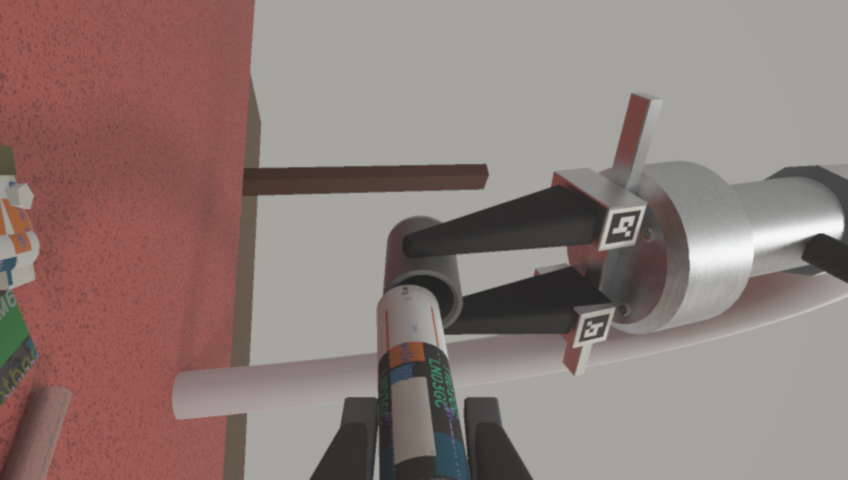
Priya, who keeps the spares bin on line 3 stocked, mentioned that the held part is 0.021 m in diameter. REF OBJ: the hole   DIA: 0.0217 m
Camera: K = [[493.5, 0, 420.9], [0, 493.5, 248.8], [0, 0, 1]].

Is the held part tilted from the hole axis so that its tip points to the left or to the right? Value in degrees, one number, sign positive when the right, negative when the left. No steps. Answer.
-4
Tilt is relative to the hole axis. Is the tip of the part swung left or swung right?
It's swung left.
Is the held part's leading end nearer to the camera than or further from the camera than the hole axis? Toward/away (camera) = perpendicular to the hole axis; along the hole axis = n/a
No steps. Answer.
Further
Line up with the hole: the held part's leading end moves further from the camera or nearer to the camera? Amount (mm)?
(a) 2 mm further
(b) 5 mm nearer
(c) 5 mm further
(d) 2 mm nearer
d
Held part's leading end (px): (407, 309)
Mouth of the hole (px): (422, 303)
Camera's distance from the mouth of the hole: 16.8 cm
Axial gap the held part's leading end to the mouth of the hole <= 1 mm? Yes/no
Yes
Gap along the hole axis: 1 mm
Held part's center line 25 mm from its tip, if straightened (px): (407, 362)
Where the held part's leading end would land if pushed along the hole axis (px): (407, 307)
